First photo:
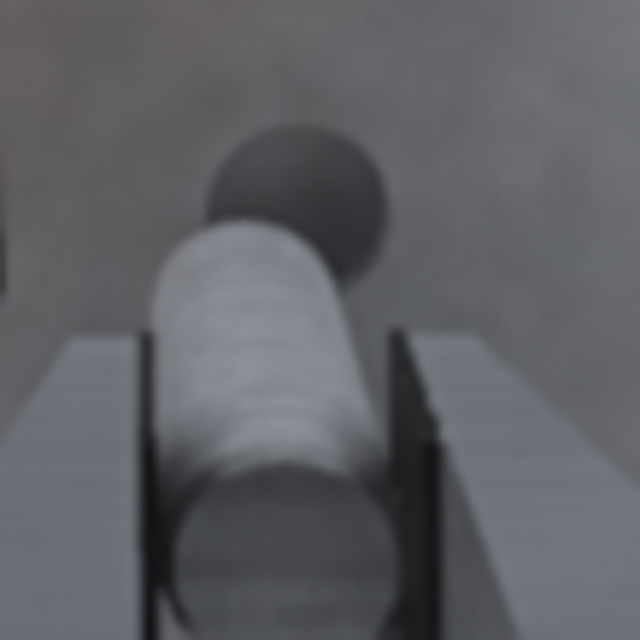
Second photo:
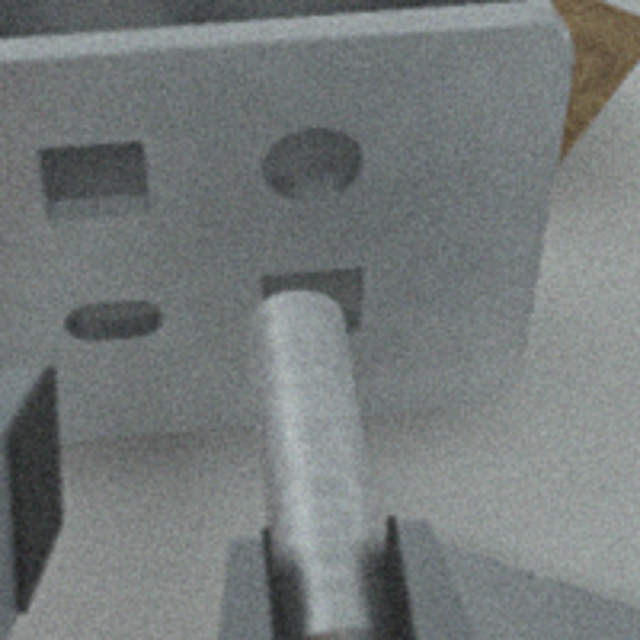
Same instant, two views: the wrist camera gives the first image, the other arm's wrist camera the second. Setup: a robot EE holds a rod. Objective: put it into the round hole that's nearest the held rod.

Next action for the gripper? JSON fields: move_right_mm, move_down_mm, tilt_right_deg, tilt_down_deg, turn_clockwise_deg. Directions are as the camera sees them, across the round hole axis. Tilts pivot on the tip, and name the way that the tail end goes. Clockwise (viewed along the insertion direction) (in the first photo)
{"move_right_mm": 5.5, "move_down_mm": 0.0, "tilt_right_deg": 0, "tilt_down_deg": 0, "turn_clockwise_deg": 0}
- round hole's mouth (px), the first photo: (298, 214)
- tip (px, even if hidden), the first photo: (244, 308)
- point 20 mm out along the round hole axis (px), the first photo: (317, 282)
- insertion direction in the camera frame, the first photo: [0.05, -0.08, 1.00]
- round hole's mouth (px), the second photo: (312, 165)
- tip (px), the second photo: (294, 318)
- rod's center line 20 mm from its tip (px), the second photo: (312, 455)
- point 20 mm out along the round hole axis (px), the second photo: (330, 274)
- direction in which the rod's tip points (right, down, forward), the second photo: [-0.09, -0.66, 0.75]
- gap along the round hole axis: 0.027 m
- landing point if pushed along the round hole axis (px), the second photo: (274, 167)
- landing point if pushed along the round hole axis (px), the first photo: (229, 213)

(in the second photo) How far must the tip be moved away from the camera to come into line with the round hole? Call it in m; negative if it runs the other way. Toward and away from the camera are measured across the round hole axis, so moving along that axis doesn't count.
0.001
